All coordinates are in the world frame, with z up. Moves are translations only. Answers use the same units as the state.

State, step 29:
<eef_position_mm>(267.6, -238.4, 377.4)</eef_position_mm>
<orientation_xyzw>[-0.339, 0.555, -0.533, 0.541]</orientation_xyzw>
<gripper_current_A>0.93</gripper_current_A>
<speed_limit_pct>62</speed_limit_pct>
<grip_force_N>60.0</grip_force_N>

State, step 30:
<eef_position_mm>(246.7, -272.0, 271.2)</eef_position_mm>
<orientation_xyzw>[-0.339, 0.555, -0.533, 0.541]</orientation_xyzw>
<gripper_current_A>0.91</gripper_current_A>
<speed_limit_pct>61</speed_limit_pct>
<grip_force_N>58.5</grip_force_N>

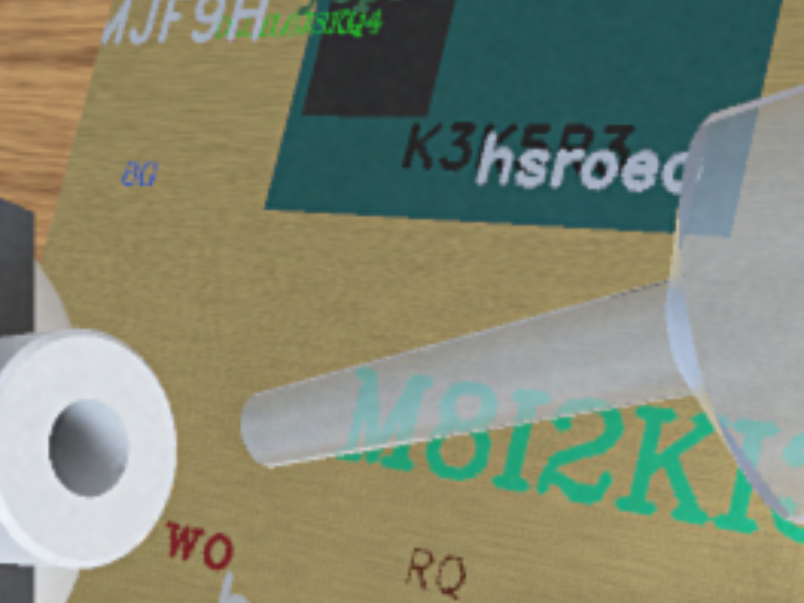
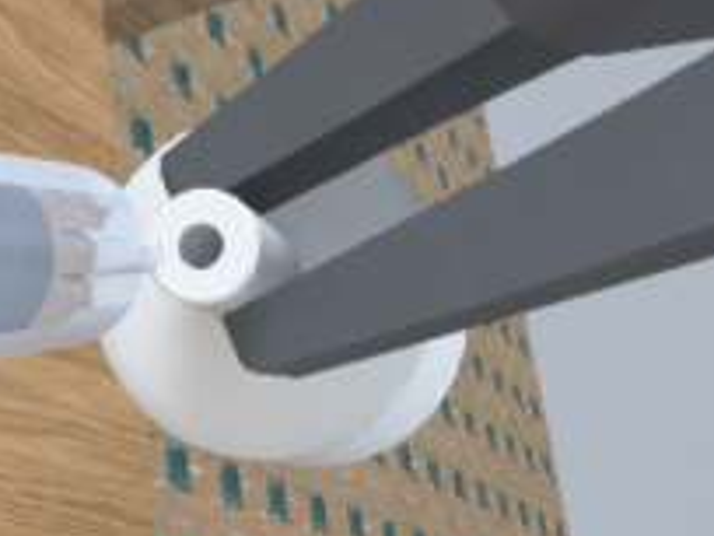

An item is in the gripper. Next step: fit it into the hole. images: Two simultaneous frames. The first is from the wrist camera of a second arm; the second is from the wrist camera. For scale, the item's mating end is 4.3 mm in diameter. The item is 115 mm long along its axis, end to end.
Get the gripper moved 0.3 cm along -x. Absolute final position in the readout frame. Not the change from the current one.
(243.7, -272.0, 271.2)
